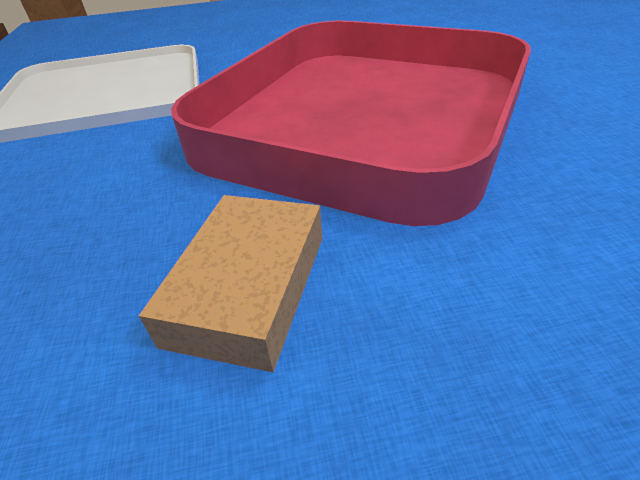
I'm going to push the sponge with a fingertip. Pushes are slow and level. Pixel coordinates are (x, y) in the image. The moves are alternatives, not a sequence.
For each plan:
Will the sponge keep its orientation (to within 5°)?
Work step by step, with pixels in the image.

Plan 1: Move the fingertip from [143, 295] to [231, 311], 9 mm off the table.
Center of mass: [245, 271]
Looking along the push, its line passes 26 mm right of the center of mass.
Pushing on the right turns it counterclockwise.
Answer: No.

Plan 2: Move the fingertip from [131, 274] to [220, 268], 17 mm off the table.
Center of mass: [245, 271]
Looking along the push, its line passes 2 mm left of the center of mass.
That leaves almost no lever to turn it.
Answer: Yes.
